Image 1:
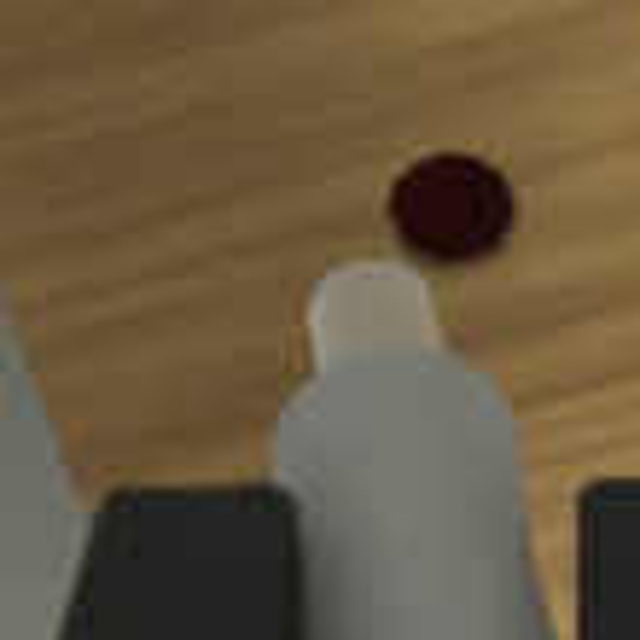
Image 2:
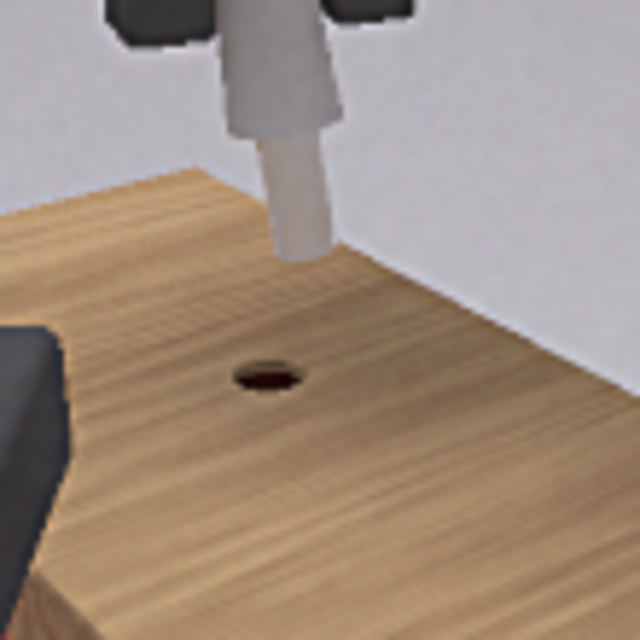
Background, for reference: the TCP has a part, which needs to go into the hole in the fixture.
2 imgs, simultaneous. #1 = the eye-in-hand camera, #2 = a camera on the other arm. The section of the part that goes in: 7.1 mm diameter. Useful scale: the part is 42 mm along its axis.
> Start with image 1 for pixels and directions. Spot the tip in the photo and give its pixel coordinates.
(371, 308)
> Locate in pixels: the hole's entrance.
(451, 213)
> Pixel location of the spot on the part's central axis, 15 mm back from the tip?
(395, 450)
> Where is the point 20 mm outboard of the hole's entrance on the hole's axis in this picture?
(451, 352)
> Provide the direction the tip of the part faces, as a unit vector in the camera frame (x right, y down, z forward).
[-0.08, -0.47, 0.88]
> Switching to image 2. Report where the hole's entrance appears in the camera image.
(268, 374)
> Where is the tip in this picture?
(305, 250)
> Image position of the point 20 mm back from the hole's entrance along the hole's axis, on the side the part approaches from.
(265, 210)
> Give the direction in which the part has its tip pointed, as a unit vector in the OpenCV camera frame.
[0.14, 0.95, 0.30]
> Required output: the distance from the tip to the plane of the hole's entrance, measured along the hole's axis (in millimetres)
15
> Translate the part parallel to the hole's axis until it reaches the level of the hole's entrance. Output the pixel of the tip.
(307, 368)
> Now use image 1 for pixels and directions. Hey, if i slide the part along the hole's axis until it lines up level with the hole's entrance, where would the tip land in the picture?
(379, 210)
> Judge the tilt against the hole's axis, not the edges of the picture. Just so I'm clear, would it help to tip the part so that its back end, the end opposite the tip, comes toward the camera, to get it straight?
Yes
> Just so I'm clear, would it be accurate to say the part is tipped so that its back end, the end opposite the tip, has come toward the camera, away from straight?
No
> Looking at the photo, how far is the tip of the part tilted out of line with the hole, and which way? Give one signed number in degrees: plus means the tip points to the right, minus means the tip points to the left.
-7°
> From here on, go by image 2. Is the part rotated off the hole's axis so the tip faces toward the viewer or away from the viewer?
toward
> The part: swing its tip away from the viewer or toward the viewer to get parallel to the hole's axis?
away
